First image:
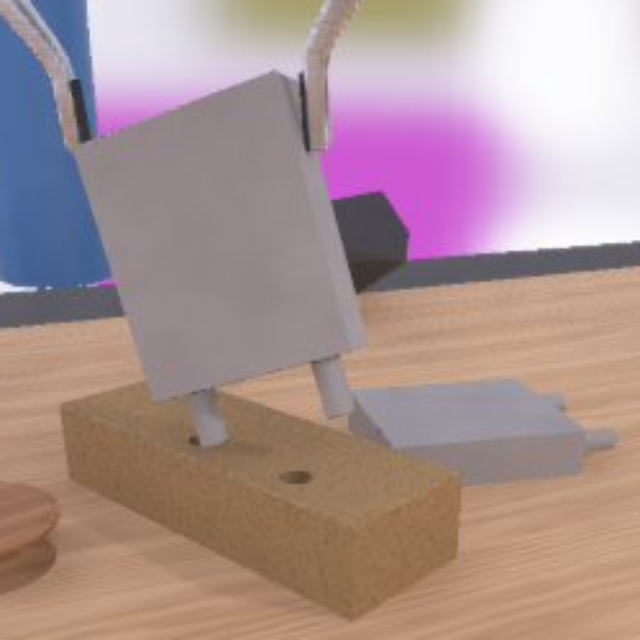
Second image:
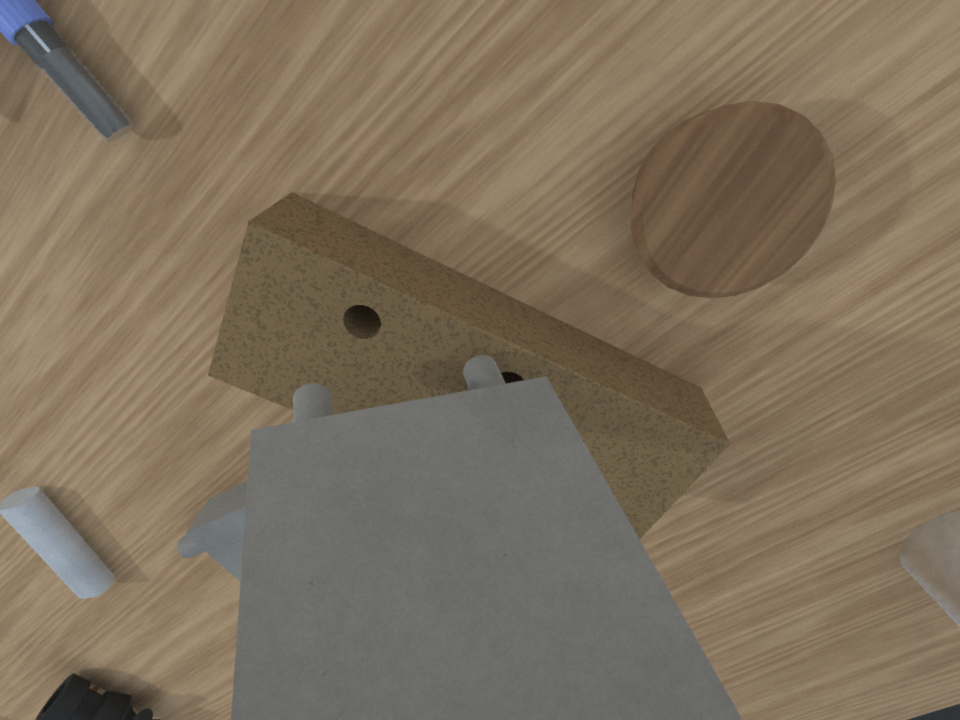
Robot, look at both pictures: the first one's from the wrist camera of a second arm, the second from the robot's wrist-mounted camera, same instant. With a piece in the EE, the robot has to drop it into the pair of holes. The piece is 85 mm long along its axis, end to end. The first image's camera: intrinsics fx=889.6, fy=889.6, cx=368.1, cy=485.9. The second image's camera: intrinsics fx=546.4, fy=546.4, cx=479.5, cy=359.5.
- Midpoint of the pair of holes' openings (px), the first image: (248, 457)
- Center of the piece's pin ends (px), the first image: (276, 429)
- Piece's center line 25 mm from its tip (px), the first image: (250, 341)
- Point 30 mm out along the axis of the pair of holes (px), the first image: (243, 354)
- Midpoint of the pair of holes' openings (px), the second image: (436, 355)
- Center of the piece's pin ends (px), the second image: (398, 381)
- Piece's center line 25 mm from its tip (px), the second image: (417, 461)
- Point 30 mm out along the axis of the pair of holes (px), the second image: (416, 432)
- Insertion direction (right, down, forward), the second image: [0.06, -0.51, 0.86]
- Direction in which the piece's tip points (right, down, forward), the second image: [-0.27, -0.60, 0.75]
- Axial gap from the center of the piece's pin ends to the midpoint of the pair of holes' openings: 9 mm
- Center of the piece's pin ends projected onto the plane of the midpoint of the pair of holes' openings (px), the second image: (404, 362)
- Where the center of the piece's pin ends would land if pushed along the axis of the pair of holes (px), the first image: (277, 458)
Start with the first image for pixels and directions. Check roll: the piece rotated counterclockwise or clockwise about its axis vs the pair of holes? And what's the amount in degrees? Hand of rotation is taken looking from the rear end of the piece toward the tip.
26° counterclockwise
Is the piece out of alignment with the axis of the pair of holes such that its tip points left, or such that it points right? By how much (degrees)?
14° right
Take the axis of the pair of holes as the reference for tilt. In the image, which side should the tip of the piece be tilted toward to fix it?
Left
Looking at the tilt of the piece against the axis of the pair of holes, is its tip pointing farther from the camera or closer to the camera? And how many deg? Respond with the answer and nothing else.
15° closer
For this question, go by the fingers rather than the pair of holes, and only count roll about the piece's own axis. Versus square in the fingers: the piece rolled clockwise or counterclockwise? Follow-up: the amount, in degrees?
1° clockwise
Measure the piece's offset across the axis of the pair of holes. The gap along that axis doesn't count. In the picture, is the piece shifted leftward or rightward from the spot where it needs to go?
It's shifted rightward.
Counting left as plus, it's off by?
-8 mm
